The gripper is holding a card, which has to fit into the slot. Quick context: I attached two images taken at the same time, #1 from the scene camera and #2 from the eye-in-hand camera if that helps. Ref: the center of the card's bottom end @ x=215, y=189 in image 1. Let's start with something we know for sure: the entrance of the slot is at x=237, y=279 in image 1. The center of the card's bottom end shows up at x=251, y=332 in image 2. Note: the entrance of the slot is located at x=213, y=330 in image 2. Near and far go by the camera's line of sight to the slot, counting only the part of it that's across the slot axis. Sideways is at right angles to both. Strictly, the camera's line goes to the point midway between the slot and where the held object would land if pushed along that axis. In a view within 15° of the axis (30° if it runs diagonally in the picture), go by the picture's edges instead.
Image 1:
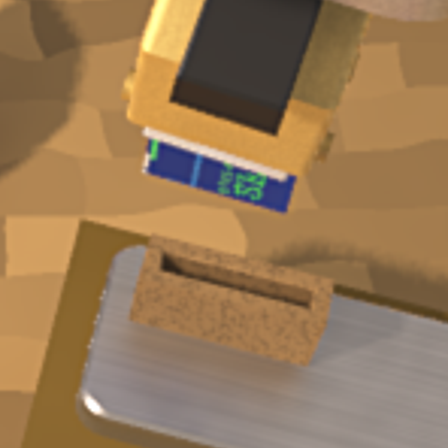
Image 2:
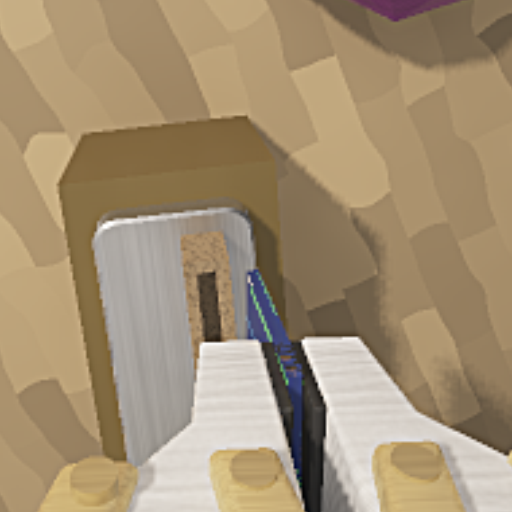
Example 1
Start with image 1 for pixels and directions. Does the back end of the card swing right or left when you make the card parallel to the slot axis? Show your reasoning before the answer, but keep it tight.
Leading end at x=215, y=189
10 mm back along its center line: x=223, y=152
If it were straight, that would be at x=227, y=154
The difference has a component of 4.1 px left
At about 6.35 px/mm, that's 4.1 / 6.35 = 0.6 mm
Its back end leans asin(0.6 / 10) = 3° that way, so its leading end points right
Answer: right
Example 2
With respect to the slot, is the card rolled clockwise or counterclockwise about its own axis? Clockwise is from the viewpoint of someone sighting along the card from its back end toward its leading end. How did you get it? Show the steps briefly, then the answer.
Across its leading end, its midline runs from x=144, y=168 to x=287, y=209
Matched to the slot, that would run from x=142, y=173 to x=288, y=204
So it's rolled about 5° clockwise
Answer: clockwise
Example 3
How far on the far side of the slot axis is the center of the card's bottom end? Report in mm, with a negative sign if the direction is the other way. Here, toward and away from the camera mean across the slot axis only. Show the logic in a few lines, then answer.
Image 1: leading end at x=215, y=189, slot at x=237, y=279
Image 2: leading end at x=251, y=332, slot at x=213, y=330
Let g be the gap along the axis, d the offset away from image 1's camera, and s the offset to the right in image 1
s ≈ -8.5 mm
In image 1 it looks 12.5 mm out along the axis: 0.56 g + 0.83 d + 0.02 s = 12.5
In image 2 it looks 6.8 mm across the axis (right is positive): 0.99 d - 0.15 s = 6.8
Solving: g = 14.4 mm, d = 5.6 mm
Answer: 5.6
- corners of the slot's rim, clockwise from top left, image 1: x=165, y=251, x=315, y=289, x=311, y=307, x=161, y=268
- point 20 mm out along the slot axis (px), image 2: x=222, y=394
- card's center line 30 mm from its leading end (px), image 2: x=290, y=448
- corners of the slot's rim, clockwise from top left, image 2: x=198, y=275, x=216, y=273, x=227, y=382, x=210, y=384
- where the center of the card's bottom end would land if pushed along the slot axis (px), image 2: x=241, y=292
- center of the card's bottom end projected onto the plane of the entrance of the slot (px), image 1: x=198, y=236
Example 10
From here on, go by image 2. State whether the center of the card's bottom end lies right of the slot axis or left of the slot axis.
right
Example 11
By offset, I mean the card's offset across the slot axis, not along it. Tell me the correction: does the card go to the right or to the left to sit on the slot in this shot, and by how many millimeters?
To the left, 7.2 millimeters
